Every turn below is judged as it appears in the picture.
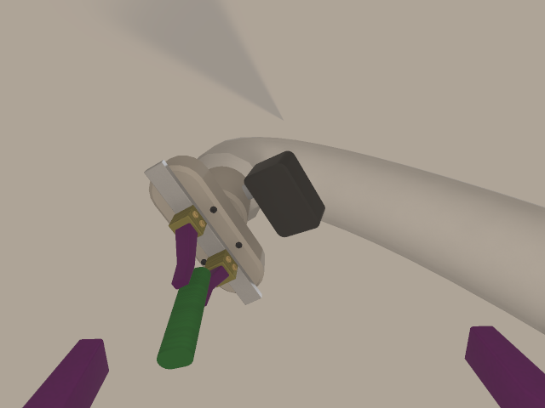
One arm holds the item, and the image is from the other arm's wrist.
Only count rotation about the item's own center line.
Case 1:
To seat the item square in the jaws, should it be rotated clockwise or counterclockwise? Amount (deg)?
Counterclockwise, 16 degrees
